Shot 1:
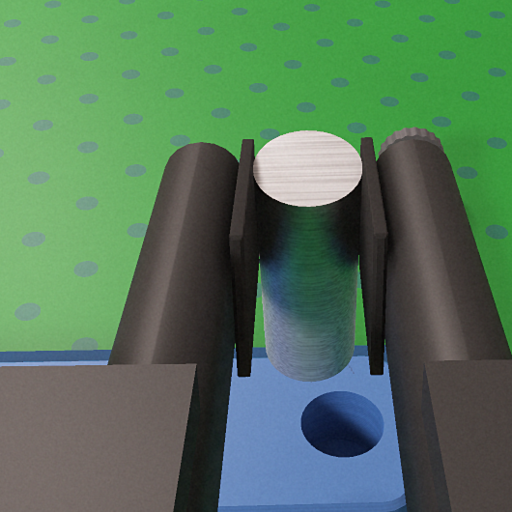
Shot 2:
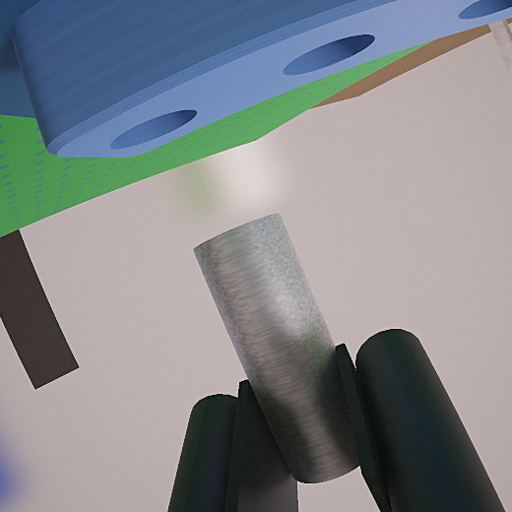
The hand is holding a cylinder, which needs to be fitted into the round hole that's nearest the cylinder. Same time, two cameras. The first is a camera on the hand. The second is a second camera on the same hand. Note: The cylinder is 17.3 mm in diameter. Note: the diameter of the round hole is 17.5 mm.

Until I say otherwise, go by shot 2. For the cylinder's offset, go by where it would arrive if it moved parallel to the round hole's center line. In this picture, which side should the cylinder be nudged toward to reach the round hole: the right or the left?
It should be nudged toward the left.
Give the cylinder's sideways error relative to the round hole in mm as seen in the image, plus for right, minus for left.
+7 mm
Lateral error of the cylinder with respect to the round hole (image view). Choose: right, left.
Right
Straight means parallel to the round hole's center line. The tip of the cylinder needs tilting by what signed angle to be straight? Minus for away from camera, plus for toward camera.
+8°
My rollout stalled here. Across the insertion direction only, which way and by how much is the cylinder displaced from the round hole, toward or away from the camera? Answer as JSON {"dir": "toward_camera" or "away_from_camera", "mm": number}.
{"dir": "toward_camera", "mm": 2}
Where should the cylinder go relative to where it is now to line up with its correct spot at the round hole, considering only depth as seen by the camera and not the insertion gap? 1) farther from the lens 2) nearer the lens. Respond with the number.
1
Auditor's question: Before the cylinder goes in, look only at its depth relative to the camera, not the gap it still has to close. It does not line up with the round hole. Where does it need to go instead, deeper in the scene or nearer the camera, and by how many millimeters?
Deeper in the scene, 2 mm
